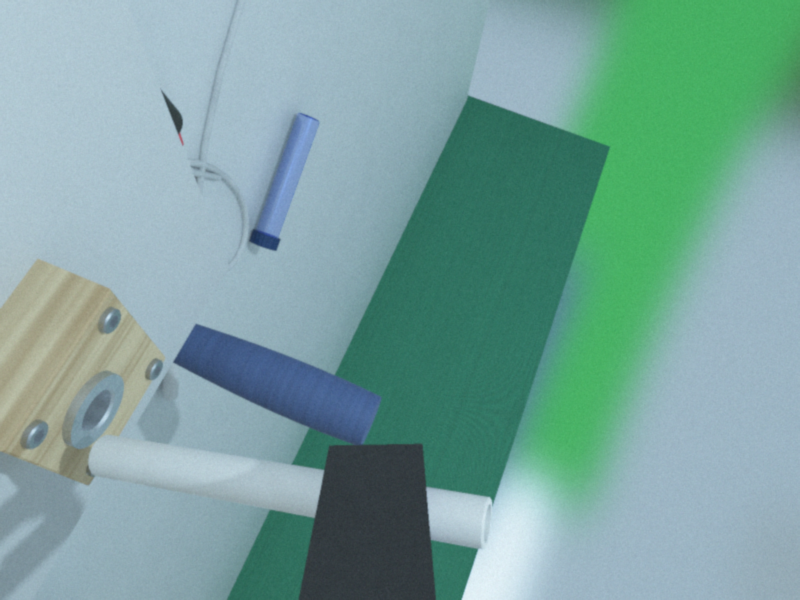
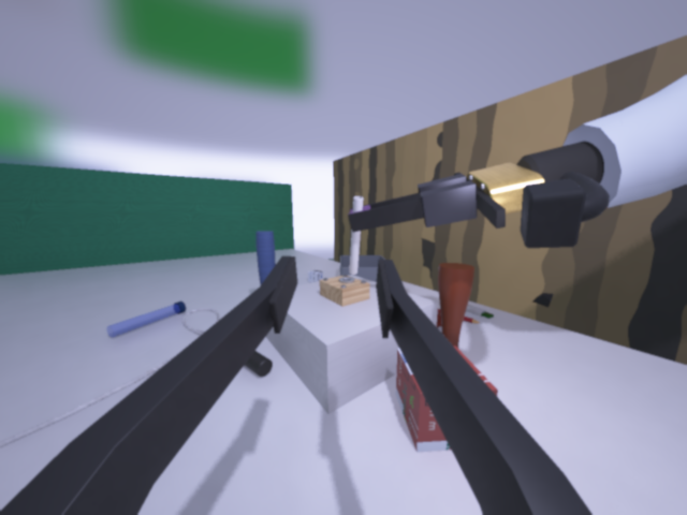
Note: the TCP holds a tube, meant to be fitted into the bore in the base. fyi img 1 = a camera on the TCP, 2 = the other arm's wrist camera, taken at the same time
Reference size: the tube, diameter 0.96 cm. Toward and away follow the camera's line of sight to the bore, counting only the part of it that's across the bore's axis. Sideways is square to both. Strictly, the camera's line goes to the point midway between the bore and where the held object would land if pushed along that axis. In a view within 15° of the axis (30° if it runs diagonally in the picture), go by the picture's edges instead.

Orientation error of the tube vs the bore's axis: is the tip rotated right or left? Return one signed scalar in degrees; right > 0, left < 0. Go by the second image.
-3
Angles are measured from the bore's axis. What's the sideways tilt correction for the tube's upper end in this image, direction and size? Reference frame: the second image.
Left, 3°
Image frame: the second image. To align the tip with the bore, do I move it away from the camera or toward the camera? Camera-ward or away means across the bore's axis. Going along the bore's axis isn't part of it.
Toward
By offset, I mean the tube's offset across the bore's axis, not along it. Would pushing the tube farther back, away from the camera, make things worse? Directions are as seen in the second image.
Yes
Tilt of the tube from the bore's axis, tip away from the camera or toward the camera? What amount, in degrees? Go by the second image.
Away, 21°
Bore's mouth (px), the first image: [98, 411]
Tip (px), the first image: [104, 455]
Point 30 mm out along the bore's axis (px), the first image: [209, 459]
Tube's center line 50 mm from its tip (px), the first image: [296, 489]
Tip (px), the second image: [353, 272]
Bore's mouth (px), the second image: [346, 279]
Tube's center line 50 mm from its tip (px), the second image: [355, 234]
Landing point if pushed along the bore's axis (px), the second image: [353, 278]
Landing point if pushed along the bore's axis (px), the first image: [76, 443]
